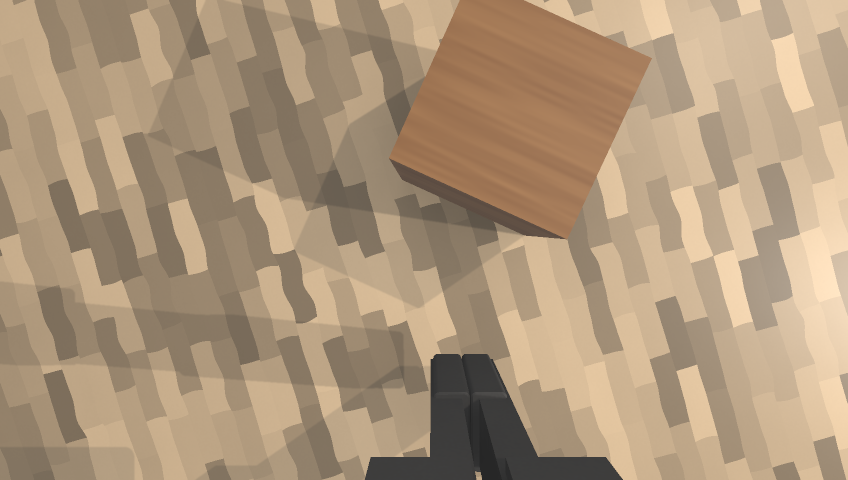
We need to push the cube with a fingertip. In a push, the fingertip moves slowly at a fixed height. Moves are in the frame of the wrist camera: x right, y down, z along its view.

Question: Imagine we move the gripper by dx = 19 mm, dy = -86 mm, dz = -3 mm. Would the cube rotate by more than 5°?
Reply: Yes

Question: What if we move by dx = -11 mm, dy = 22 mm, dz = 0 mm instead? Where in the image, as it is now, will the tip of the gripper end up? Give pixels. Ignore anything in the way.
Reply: (430, 448)

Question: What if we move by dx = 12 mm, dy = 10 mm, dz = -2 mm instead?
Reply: (495, 415)
